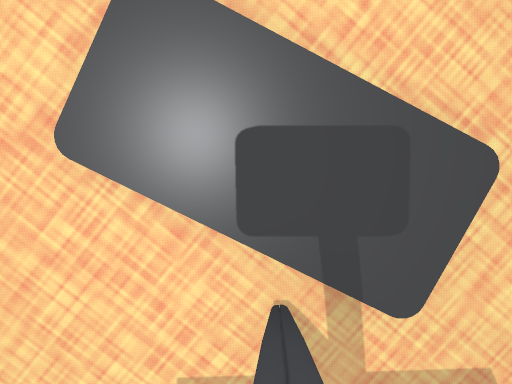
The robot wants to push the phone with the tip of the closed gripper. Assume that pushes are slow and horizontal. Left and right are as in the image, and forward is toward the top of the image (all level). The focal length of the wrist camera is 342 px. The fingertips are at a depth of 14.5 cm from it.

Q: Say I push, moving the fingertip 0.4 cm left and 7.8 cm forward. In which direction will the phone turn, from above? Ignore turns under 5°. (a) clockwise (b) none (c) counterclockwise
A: b

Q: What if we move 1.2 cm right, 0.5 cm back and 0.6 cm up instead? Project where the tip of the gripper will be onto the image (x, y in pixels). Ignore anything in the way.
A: (309, 325)

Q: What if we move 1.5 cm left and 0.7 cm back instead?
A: (243, 324)

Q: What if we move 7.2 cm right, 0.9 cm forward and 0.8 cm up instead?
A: (460, 294)
